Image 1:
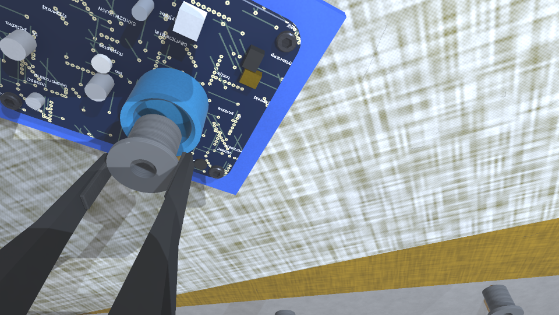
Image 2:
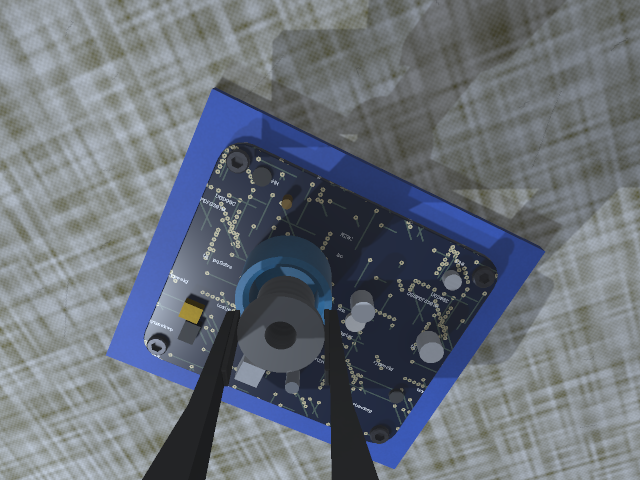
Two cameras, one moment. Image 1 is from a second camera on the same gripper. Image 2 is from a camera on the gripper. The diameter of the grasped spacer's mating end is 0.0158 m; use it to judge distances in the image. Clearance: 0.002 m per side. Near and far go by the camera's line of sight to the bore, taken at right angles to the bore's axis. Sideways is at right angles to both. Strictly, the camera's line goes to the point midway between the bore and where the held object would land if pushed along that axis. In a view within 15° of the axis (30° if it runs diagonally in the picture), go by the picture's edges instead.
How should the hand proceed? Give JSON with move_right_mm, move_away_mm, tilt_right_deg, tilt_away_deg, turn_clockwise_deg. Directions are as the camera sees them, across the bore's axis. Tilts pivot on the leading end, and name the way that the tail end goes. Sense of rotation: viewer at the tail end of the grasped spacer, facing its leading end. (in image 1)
{"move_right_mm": 0.3, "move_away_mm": -1.3, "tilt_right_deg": 0, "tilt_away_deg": 0, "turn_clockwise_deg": 0}
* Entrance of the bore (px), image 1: (161, 127)
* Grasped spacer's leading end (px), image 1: (157, 133)
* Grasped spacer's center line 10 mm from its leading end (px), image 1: (150, 152)
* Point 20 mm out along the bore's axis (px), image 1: (144, 167)
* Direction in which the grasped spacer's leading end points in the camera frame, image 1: [0.00, -0.67, 0.74]
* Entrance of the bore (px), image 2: (283, 301)
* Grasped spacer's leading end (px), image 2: (285, 301)
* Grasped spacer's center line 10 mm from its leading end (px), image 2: (283, 320)
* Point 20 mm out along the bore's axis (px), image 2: (277, 339)
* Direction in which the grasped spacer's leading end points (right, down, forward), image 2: [0.01, -0.36, 0.93]
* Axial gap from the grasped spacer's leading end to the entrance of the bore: 2.2 mm
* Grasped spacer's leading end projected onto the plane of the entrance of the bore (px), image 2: (286, 298)
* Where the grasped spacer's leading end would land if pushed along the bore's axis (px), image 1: (159, 129)
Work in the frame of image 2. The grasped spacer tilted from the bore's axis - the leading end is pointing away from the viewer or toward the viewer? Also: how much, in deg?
0°
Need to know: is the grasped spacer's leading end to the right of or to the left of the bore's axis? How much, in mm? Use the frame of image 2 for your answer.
0.7 mm right
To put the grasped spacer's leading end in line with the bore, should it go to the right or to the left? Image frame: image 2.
Left
